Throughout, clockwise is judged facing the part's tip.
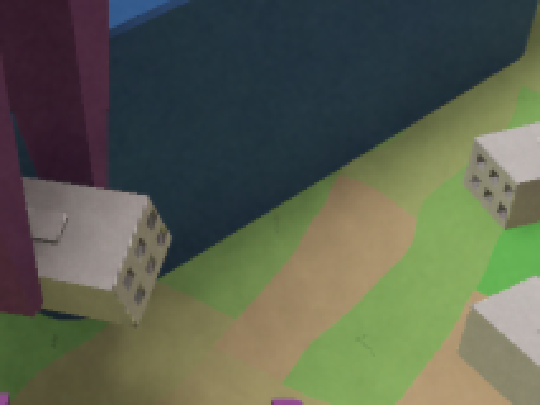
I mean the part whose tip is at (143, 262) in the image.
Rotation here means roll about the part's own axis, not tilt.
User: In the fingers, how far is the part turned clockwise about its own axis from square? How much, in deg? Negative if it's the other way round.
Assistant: -24.4

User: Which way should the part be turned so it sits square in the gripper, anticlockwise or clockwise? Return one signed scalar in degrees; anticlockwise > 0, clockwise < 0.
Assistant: -24.4
